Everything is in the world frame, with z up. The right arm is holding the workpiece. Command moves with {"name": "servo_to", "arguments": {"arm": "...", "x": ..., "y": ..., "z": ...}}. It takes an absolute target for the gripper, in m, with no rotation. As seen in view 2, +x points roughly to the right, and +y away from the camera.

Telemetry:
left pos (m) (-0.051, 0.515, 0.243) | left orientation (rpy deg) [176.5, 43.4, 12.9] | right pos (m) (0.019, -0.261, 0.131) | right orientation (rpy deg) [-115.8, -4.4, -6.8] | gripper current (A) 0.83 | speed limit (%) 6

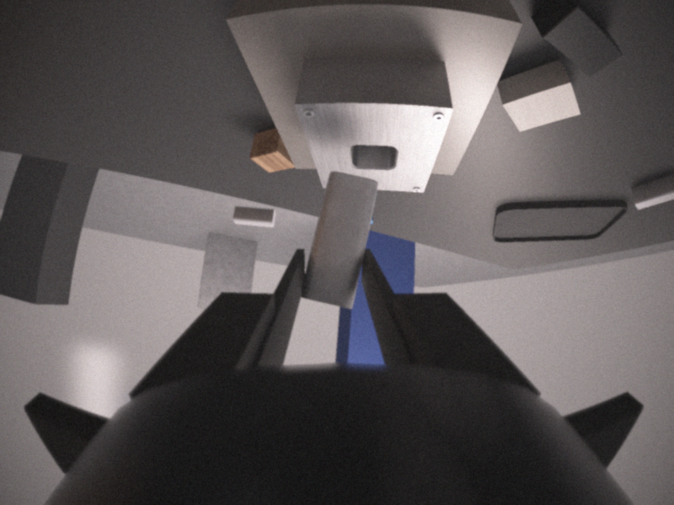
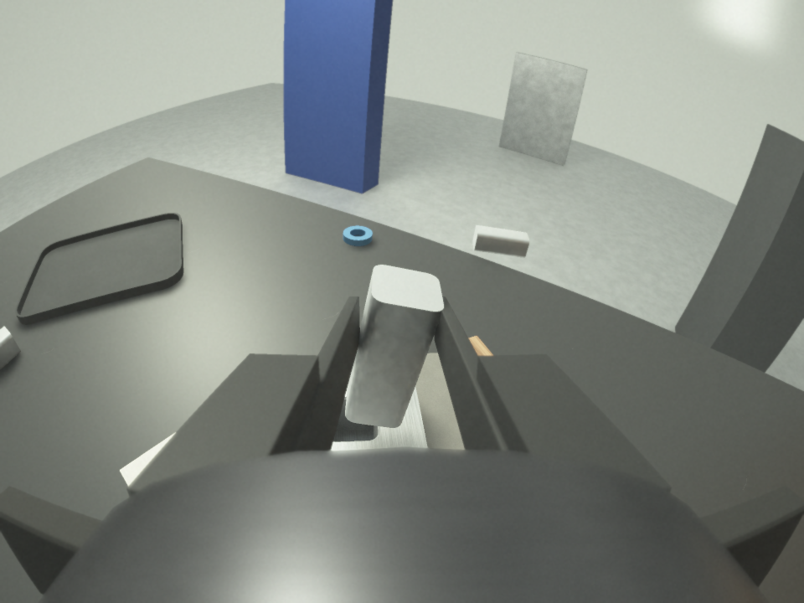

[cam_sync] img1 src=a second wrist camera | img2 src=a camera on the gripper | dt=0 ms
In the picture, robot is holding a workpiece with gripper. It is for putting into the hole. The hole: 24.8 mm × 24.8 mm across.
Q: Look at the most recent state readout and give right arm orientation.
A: [-115.8, -4.4, -6.8]
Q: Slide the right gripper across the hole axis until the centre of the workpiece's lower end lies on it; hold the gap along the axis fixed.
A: {"name": "servo_to", "arguments": {"arm": "right", "x": 0.009, "y": -0.255, "z": 0.131}}
